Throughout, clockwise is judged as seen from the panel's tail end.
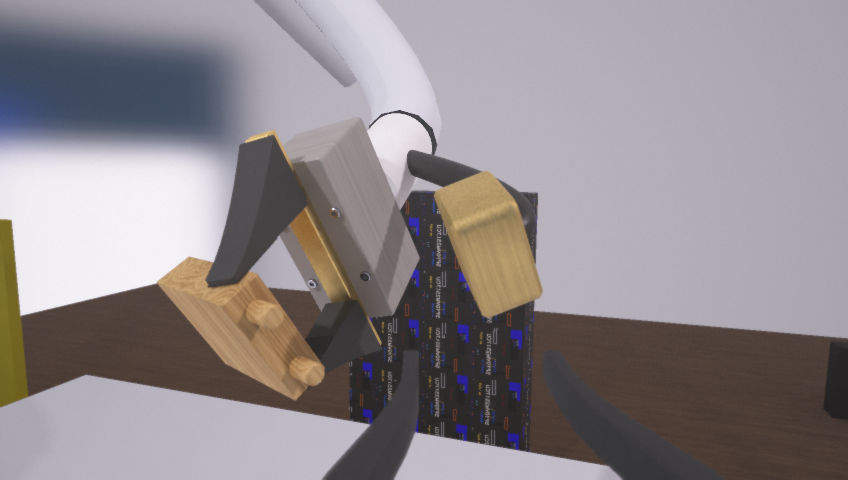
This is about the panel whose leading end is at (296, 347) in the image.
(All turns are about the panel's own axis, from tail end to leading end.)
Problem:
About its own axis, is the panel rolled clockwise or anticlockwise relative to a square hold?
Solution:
Clockwise
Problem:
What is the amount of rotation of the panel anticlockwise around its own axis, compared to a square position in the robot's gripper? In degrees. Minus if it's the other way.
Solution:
-4
